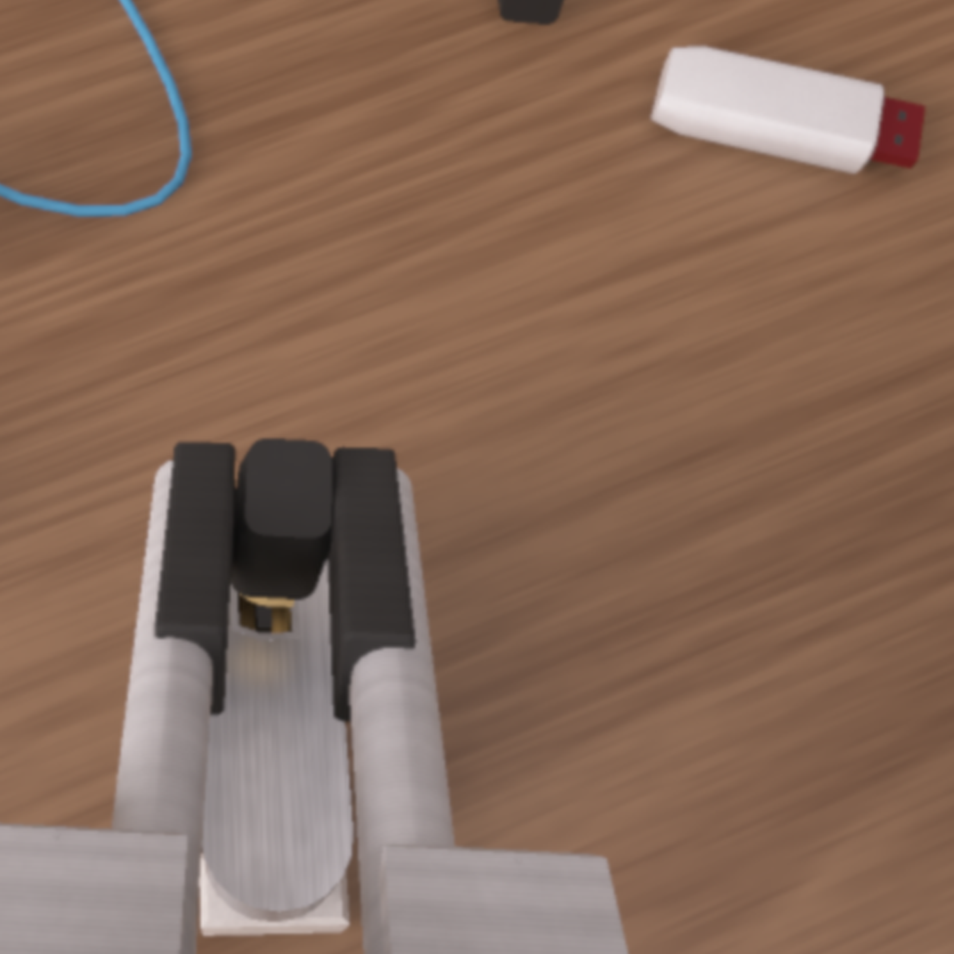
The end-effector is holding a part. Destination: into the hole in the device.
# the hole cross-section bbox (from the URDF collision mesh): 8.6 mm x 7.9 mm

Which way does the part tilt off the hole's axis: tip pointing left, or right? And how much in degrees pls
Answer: Left, 2.8 deg
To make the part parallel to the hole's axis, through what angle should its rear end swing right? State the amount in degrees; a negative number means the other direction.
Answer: -2.8
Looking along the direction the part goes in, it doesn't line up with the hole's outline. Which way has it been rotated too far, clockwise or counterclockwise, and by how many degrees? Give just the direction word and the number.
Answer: clockwise 4.3
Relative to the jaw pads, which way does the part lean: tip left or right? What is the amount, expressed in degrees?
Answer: Left, 2.8 deg
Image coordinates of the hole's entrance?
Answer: (264, 605)
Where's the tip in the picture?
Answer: (266, 578)
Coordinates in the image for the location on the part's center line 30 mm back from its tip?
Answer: (287, 494)
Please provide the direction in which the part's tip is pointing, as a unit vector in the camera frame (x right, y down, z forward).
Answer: [-0.01, 0.36, 0.93]
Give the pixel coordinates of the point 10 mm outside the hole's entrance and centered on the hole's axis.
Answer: (266, 582)
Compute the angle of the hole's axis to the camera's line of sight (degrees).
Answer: 18.7 deg
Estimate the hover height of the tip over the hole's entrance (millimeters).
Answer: 12.0 mm
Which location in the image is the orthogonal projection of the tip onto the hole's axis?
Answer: (266, 578)
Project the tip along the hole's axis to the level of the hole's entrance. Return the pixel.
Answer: (264, 606)
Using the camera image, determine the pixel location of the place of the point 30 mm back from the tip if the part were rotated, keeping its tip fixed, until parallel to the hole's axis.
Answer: (275, 491)
